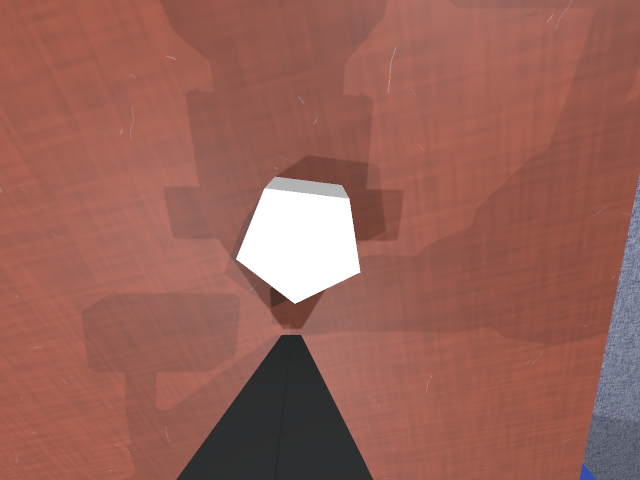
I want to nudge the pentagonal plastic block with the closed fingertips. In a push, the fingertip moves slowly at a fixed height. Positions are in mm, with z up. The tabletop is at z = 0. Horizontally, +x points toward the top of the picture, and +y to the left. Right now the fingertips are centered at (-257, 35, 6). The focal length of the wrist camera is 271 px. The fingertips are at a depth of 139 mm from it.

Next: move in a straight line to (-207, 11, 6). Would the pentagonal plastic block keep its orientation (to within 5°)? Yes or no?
No
